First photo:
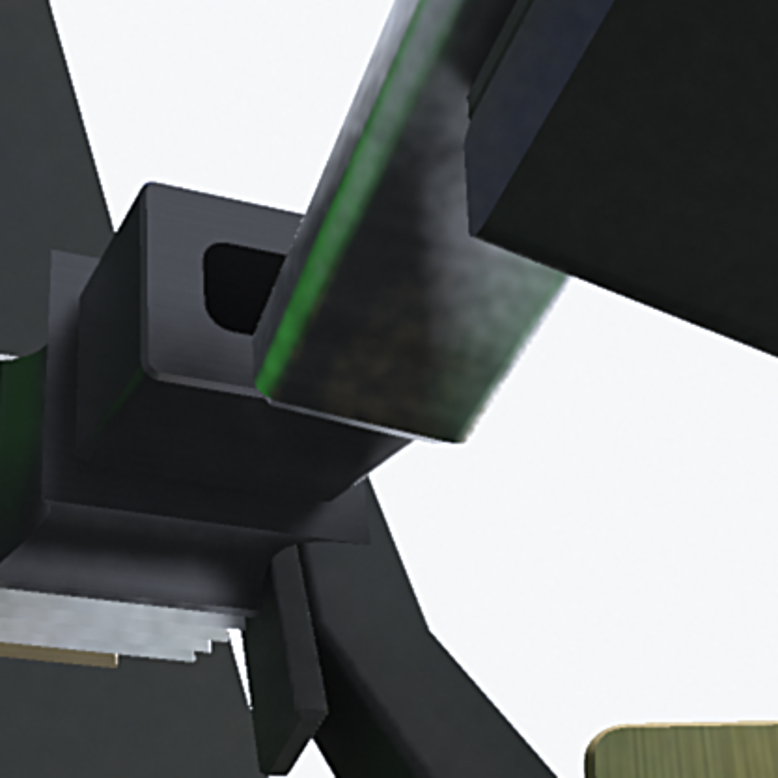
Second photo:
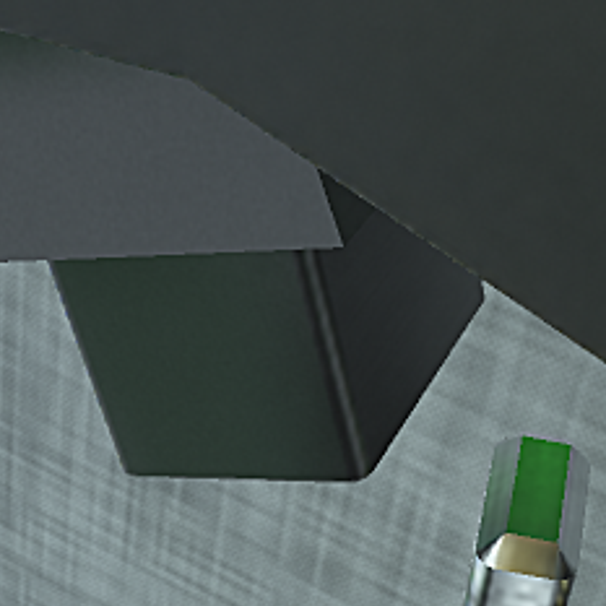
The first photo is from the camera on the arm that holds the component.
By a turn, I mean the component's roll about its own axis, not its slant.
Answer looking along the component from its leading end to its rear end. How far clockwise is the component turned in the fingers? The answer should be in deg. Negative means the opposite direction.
0
